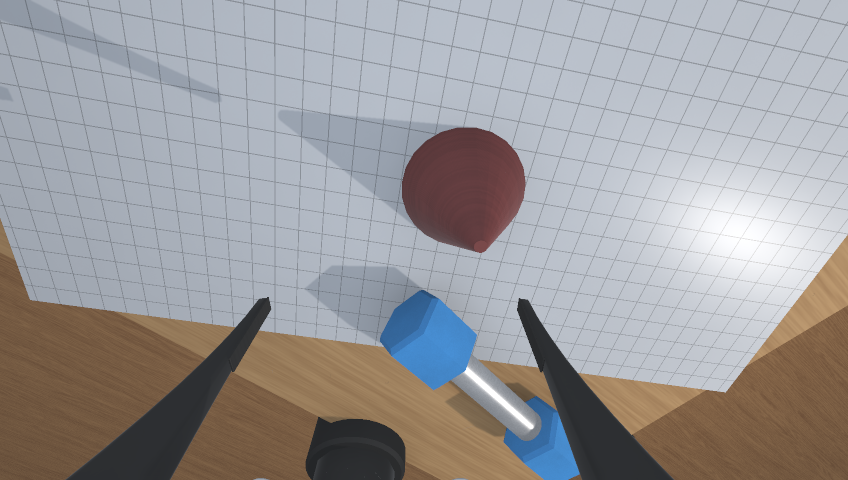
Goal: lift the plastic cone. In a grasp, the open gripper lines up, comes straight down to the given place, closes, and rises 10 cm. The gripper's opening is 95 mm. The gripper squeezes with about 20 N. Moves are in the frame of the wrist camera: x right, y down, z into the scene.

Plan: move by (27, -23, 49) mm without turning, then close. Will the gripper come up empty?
Yes.
